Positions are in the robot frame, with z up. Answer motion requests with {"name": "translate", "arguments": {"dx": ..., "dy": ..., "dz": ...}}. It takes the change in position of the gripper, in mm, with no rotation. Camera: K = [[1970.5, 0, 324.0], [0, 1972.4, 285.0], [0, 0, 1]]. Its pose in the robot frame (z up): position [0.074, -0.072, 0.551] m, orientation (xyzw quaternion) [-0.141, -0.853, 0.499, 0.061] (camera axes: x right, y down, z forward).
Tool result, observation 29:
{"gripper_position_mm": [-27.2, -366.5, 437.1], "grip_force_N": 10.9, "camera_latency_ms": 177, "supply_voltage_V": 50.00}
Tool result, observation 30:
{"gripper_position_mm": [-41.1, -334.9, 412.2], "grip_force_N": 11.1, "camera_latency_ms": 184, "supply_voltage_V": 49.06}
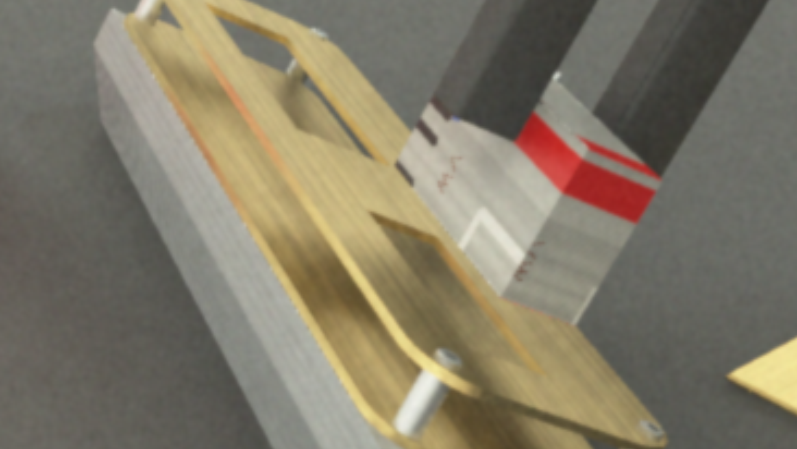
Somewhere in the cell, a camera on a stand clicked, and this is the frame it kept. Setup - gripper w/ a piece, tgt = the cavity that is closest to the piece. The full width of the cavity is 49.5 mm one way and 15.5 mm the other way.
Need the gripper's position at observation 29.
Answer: [-27.2, -366.5, 437.1]
